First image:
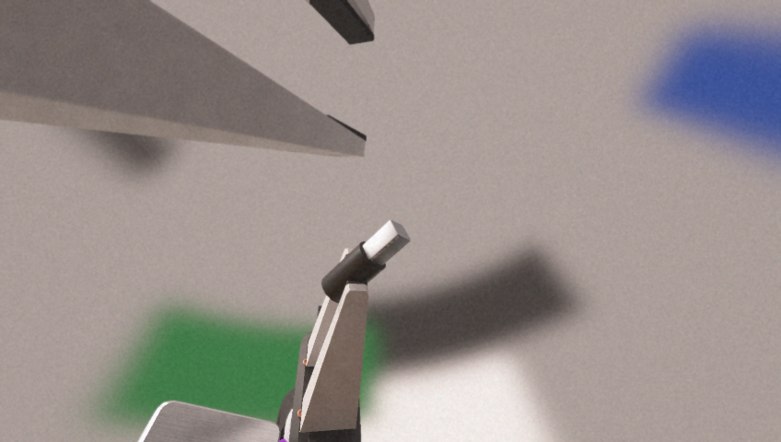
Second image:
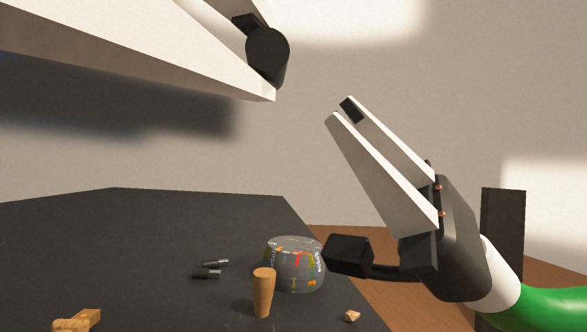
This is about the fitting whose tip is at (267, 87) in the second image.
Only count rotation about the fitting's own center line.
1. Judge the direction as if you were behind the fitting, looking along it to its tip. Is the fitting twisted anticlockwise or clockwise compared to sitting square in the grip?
Clockwise
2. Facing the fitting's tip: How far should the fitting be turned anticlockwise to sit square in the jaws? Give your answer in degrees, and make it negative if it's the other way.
-20
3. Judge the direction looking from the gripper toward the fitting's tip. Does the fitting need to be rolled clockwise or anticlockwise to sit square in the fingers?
Anticlockwise
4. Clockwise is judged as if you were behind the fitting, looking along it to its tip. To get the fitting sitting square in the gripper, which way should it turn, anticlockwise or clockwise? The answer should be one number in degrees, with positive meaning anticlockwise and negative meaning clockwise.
20
